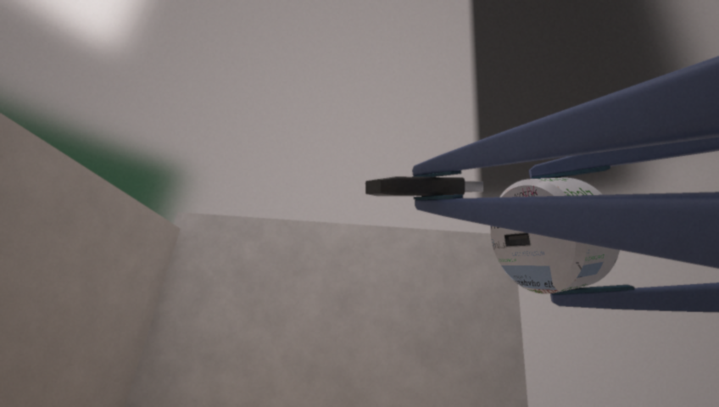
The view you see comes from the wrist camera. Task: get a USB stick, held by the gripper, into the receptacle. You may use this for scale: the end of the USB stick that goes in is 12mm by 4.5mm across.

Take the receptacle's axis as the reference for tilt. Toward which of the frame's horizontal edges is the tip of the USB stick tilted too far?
Toward the bottom edge
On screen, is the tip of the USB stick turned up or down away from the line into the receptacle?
down
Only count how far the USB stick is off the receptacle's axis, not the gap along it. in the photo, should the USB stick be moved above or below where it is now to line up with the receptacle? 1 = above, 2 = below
2
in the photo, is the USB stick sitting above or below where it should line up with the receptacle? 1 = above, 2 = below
1
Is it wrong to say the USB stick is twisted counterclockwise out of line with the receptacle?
Yes
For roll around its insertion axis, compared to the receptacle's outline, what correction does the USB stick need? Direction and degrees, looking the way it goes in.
Counterclockwise 9°
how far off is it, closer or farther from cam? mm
farther, 19 mm
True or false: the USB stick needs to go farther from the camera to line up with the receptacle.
False
